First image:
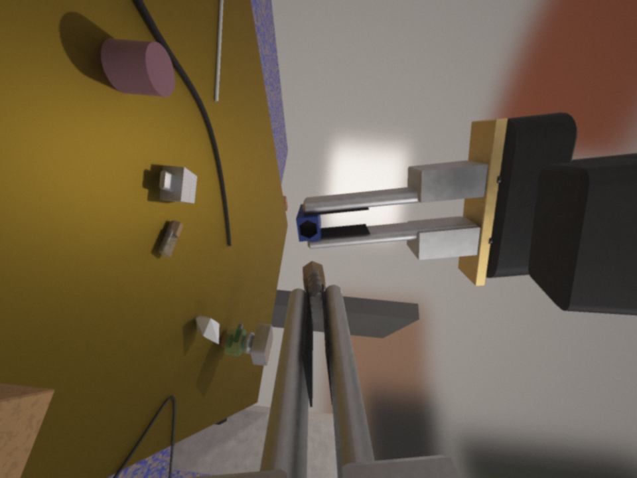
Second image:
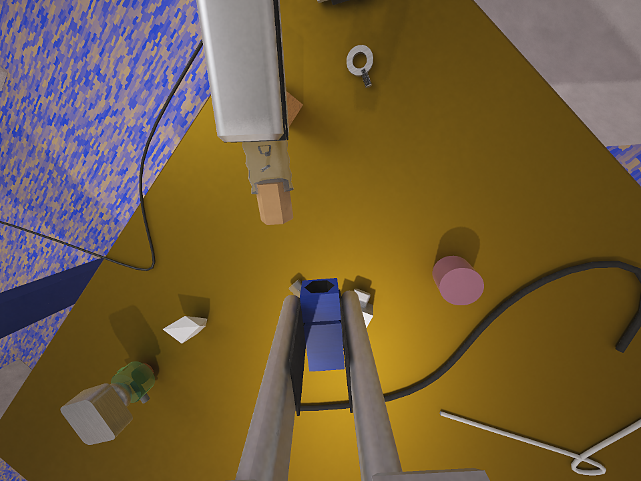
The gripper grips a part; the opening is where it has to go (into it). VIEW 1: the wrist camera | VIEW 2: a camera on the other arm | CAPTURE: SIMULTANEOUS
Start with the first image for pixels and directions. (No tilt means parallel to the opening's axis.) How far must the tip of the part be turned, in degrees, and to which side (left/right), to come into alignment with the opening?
5 degrees, right

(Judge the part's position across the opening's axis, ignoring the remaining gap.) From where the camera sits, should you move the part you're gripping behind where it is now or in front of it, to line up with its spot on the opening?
In front

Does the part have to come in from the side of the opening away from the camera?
Yes

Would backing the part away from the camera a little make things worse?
Yes

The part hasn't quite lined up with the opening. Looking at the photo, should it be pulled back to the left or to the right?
It should be pulled back to the left.

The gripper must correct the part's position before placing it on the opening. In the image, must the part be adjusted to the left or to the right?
To the left

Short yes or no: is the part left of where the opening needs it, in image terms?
No
